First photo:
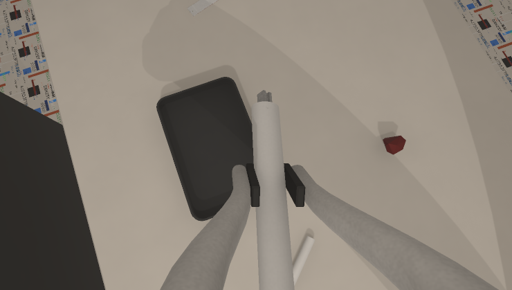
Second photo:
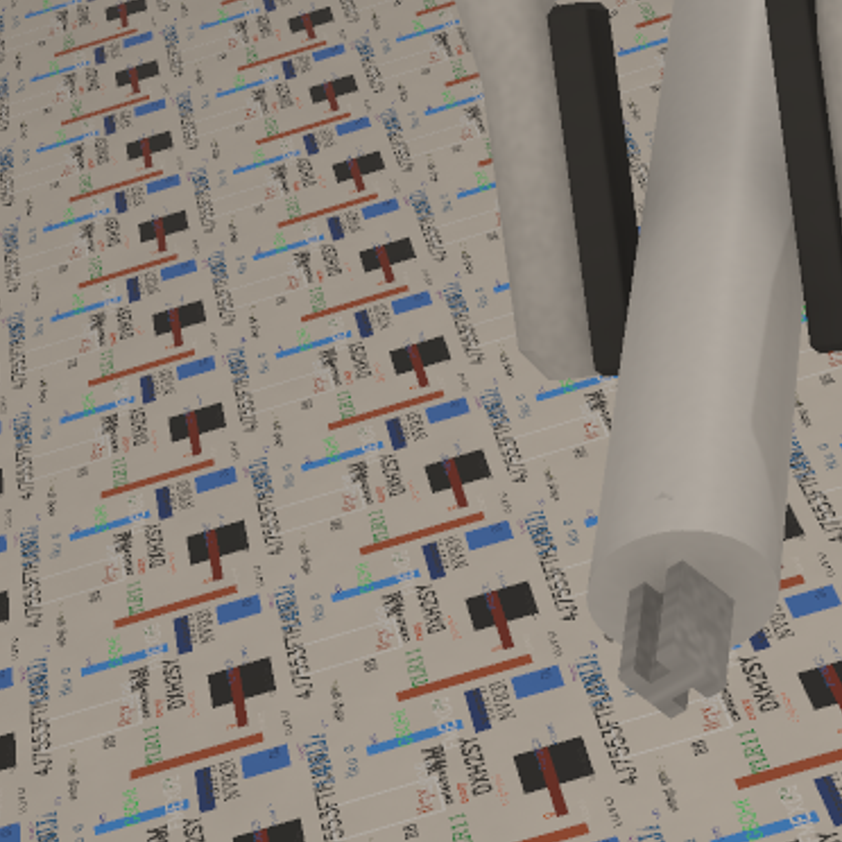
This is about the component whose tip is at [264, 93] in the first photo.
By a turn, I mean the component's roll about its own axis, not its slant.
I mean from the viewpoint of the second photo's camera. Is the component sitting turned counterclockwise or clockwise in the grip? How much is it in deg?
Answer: counterclockwise, 31°

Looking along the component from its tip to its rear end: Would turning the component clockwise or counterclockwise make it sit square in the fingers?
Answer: clockwise

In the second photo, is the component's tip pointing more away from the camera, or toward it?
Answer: toward
